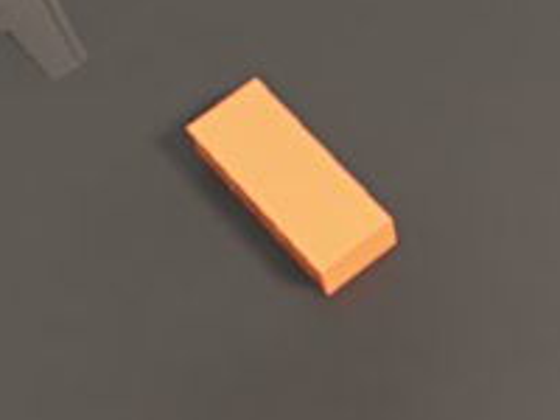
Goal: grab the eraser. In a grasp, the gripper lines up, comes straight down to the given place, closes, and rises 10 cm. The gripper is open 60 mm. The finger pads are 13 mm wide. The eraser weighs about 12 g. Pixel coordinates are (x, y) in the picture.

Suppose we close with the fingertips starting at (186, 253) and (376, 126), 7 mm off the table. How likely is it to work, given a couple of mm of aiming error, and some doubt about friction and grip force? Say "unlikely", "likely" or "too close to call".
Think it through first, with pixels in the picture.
Way in: clear.
The fingers overlap it by 6 mm from their tips.
Width at the pads: 22 mm
Once gripped, the pads press on it head-on.
Weight: about 12 g
Center of mass: (291, 185), 0 mm horizontally from the middle of where it's gripped
The pads can hold that.
Answer: likely
